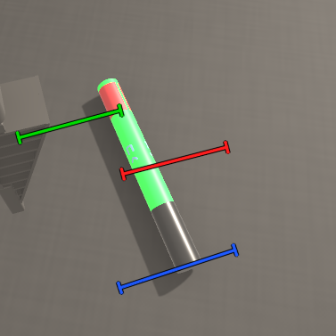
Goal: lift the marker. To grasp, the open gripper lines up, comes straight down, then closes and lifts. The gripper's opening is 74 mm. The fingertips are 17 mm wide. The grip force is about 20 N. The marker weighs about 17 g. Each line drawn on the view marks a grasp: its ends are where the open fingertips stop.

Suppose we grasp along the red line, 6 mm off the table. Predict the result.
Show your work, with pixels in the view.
Open fingertips: [122, 174] and [226, 147]
Way in: clear.
The fingers overlap it by 10 mm from their tips.
Width at the pads: 16 mm
Once gripped, the pads press on it head-on.
Weight: about 17 g
Center of mass: [144, 167], 0 mm horizontally from the middle of where it's gripped
The pads can hold that.
Answer: It's held firmly, and lifts cleanly.
